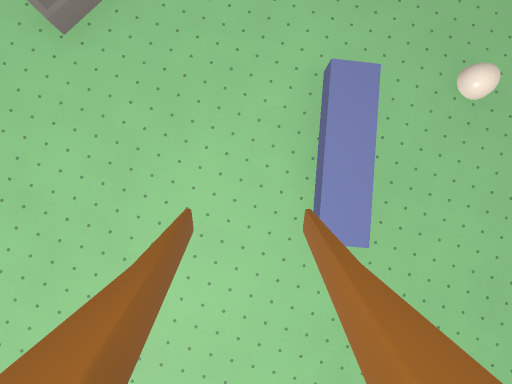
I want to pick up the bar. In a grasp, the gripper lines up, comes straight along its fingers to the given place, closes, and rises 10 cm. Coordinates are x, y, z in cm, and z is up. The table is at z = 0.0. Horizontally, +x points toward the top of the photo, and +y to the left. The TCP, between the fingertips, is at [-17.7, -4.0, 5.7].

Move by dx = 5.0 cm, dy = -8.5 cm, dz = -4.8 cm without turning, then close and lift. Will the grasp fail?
No.

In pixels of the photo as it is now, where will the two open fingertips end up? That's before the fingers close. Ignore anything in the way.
[307, 156] and [383, 157]
